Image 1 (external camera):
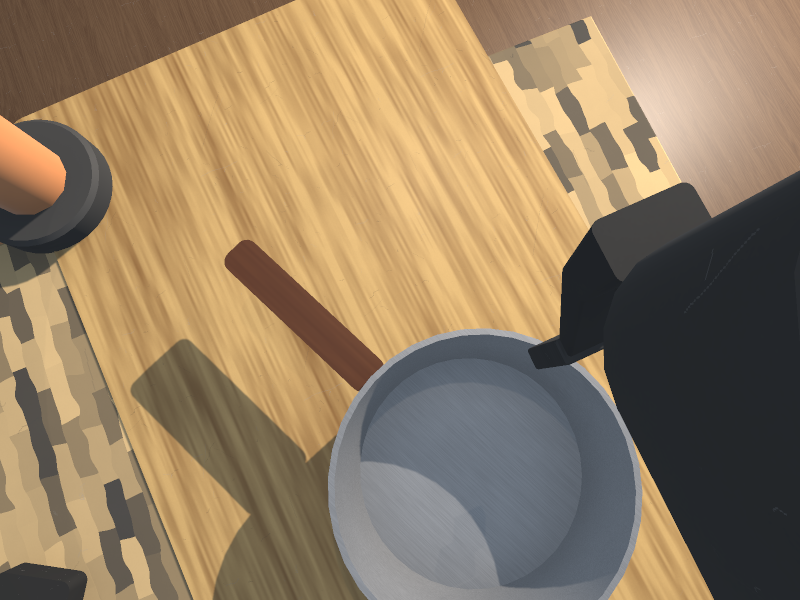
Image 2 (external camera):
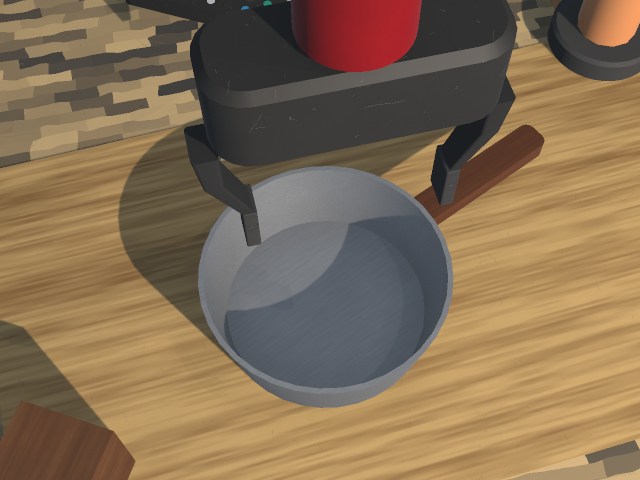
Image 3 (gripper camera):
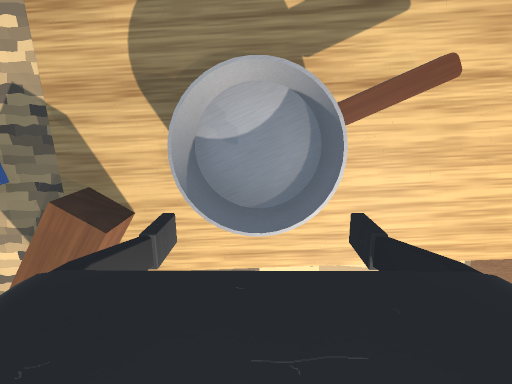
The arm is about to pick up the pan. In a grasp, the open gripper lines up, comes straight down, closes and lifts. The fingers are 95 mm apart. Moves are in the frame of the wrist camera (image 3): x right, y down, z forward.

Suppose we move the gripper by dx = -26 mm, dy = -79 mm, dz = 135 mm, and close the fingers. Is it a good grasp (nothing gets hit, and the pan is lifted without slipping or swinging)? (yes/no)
no

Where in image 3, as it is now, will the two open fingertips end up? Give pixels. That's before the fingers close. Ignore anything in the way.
(187, 134) and (281, 133)

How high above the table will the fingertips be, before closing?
32 mm

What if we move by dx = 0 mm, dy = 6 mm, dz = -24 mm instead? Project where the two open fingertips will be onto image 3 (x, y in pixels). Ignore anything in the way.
(161, 247) and (366, 247)

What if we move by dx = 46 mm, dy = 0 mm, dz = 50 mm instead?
(258, 219) and (390, 219)
